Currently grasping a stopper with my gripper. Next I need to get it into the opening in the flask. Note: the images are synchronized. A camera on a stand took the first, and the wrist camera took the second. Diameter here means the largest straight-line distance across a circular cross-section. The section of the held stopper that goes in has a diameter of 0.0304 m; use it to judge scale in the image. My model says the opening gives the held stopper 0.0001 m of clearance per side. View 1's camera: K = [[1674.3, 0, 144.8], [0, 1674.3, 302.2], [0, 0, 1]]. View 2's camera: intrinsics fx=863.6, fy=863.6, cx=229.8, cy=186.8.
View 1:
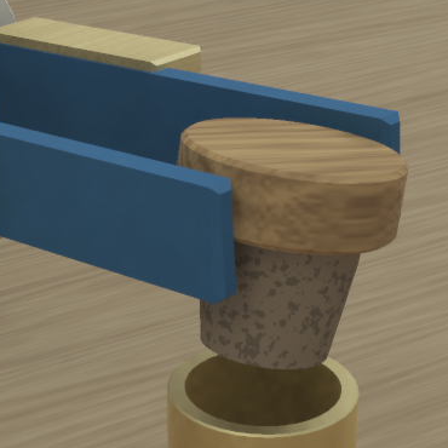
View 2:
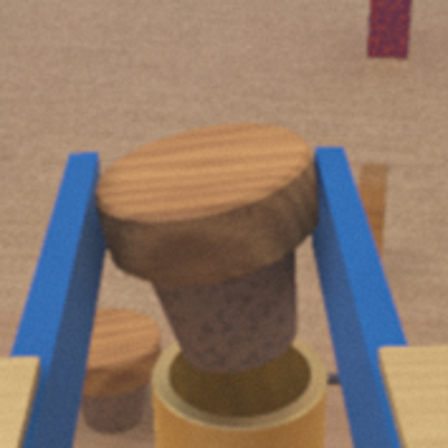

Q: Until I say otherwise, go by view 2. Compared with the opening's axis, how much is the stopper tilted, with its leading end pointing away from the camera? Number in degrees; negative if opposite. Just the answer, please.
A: 0
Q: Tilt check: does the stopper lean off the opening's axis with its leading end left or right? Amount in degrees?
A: right, 11°
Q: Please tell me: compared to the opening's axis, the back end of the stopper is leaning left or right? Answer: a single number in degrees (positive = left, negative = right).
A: 11
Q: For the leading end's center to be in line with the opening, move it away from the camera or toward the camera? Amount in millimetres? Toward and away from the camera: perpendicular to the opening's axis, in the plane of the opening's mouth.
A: away, 0.1 mm
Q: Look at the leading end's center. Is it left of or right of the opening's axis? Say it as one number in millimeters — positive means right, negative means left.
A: -0.1
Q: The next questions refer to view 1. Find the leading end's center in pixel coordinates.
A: (263, 344)
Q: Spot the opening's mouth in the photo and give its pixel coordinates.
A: (262, 386)
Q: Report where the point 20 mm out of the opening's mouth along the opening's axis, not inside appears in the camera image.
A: (265, 294)
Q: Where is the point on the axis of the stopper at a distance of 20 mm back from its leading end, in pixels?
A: (279, 246)
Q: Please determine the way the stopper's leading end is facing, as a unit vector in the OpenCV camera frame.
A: [-0.12, 0.94, 0.33]
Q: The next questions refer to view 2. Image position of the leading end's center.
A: (239, 335)
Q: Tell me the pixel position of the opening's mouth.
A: (239, 371)
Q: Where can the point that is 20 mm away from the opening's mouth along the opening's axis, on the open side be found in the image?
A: (239, 290)
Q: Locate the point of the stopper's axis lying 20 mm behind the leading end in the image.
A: (220, 253)
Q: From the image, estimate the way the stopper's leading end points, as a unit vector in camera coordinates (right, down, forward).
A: [0.19, 0.90, 0.40]
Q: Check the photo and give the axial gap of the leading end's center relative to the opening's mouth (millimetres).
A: 9.1 mm
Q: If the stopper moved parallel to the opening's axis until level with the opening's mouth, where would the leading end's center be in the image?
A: (239, 371)
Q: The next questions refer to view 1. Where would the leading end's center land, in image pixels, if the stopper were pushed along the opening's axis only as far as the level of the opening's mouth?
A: (262, 385)
